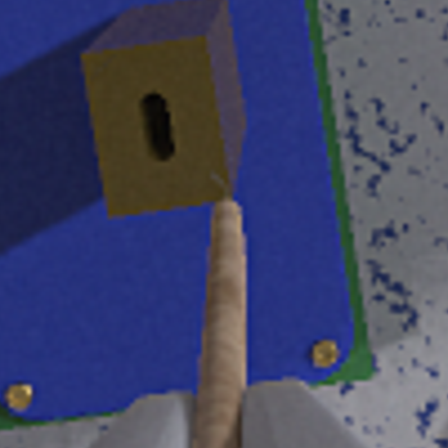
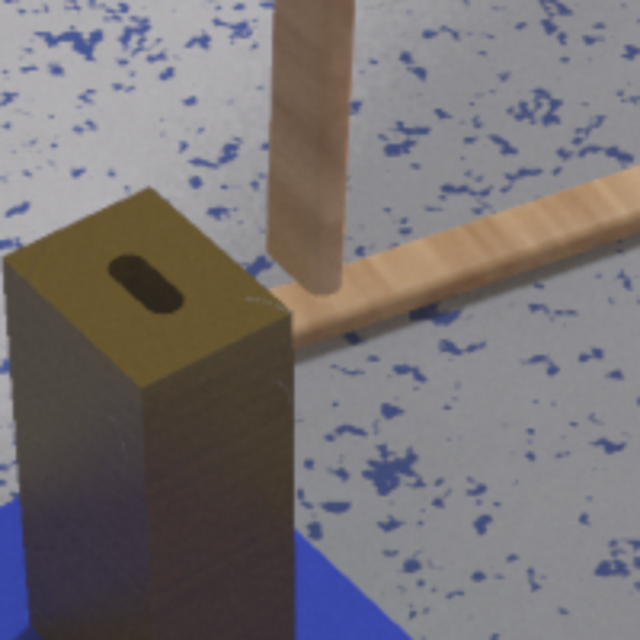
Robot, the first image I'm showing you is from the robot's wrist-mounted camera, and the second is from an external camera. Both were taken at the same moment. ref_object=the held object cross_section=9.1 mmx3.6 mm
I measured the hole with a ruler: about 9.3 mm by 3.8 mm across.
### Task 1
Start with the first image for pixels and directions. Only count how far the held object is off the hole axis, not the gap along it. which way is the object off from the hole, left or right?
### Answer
right
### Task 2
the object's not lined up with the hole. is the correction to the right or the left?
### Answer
to the left
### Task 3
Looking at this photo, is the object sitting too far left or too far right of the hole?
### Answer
It's sitting too far right.
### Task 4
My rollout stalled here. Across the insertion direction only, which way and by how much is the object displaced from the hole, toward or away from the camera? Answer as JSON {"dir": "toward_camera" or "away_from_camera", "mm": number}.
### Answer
{"dir": "away_from_camera", "mm": 8.6}
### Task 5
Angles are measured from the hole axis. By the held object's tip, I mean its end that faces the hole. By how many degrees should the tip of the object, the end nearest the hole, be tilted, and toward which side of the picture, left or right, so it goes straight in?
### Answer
2.2° to the right
